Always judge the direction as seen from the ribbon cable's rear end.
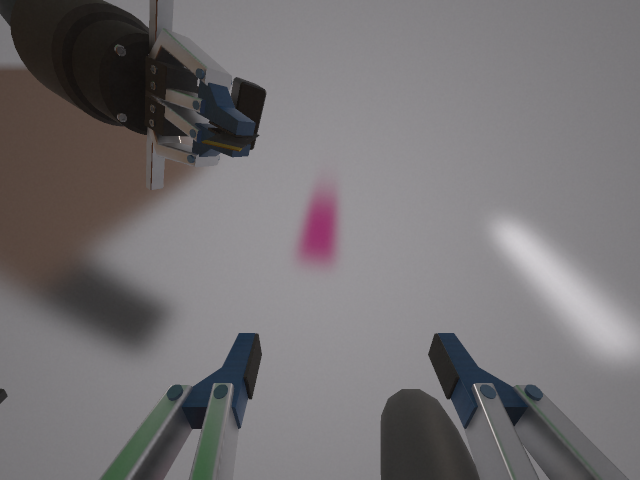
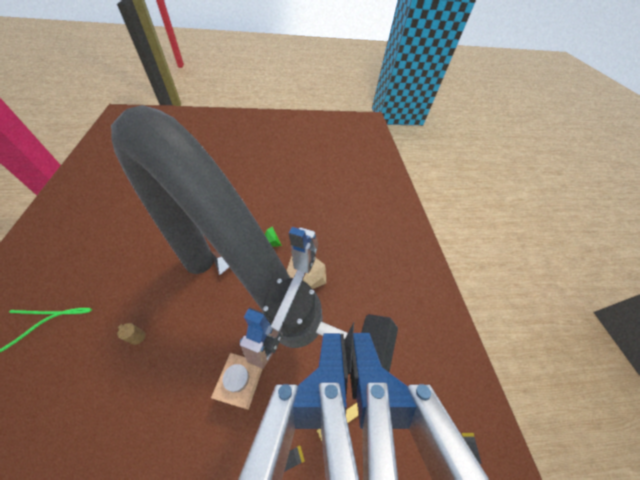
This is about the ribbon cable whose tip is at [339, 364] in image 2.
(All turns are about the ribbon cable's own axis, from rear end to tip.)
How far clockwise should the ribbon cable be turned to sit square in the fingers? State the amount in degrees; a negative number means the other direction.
-9

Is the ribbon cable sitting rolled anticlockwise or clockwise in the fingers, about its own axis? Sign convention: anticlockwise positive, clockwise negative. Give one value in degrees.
-9

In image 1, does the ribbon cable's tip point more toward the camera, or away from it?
toward
